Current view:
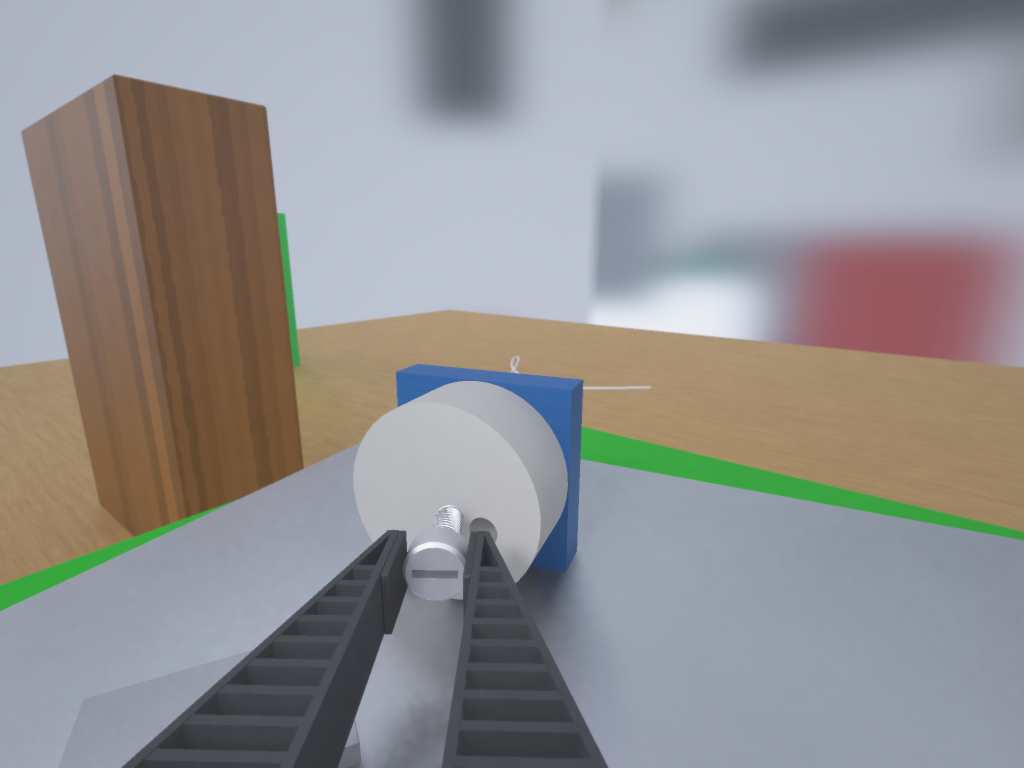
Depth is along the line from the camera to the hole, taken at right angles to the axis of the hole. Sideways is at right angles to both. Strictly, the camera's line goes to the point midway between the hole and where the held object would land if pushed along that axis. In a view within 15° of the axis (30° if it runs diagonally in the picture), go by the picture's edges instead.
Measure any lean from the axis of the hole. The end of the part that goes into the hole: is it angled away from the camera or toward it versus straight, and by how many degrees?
Away from the camera, 14°
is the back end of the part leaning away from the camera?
no
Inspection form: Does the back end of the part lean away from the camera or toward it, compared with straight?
The back end leans 14° toward the camera.
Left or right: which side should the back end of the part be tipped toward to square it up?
Left
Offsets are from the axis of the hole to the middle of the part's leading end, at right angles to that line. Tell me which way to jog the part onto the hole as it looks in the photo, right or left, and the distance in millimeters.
Right, 11.5 millimeters
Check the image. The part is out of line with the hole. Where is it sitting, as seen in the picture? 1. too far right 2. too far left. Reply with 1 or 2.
2
